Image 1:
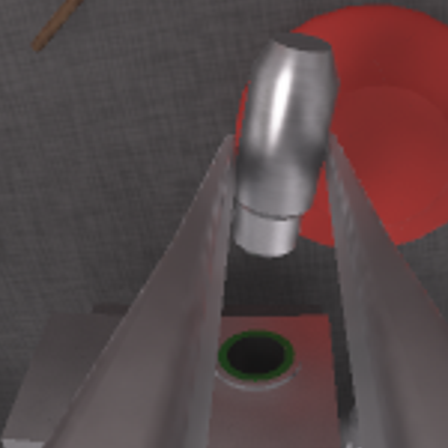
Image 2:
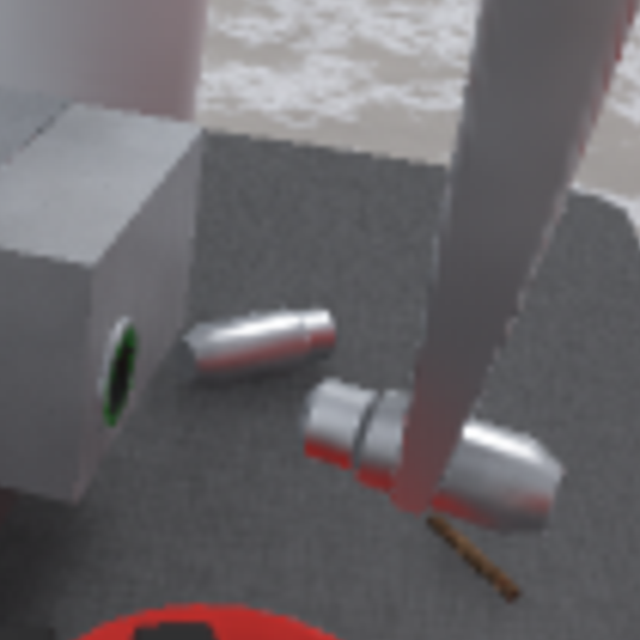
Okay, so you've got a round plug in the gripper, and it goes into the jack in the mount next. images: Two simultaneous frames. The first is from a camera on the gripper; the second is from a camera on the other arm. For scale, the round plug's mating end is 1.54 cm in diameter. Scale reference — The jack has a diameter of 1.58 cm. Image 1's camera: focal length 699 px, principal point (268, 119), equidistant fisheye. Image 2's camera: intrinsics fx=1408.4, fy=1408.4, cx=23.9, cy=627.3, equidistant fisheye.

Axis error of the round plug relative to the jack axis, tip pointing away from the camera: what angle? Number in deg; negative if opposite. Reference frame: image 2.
9
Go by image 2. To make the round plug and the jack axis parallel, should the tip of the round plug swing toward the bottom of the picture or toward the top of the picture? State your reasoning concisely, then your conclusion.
Tip at (307, 413)
30 mm back along its center line: (455, 464)
If it were straight, that would be at (460, 451)
The difference has a component of 14.4 px toward the bottom of the picture
At about 5.33 px/mm, that's 14.4 / 5.33 = 2.7 mm
Its tail end leans asin(2.7 / 30) = 5° that way, so its tip points toward the top of the picture
Final answer: down
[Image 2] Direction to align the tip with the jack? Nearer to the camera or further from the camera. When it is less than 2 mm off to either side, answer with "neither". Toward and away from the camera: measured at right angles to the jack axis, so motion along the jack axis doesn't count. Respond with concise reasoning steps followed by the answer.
Image 2: tip at (307, 413), jack at (120, 377)
Image 1: tip at (262, 244), jack at (256, 354)
Let g be the gap along the axis, d the offset away from image 2's camera, and s the offset downward in image 2
s ≈ -1.2 mm
In image 2 it looks 36.2 mm out along the axis: 0.98 g + 0.21 d = 36.2
In image 1 it looks 2.6 mm across the axis (right is positive): -0.84 d + 0.55 s = 2.6
Solving: g = 37.8 mm, d = -3.9 mm
Final answer: further
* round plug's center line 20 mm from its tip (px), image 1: (277, 169)
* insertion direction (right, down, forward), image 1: [0.02, 0.92, 0.40]
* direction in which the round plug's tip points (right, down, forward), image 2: [-0.86, -0.35, 0.37]
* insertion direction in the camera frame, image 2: [-0.94, -0.25, 0.24]
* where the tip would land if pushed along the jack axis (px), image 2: (118, 370)
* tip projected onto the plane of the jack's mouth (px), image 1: (266, 362)
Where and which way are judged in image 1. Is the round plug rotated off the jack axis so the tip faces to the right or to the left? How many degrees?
left, 11°
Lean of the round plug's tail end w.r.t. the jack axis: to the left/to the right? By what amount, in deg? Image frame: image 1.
right, 11°
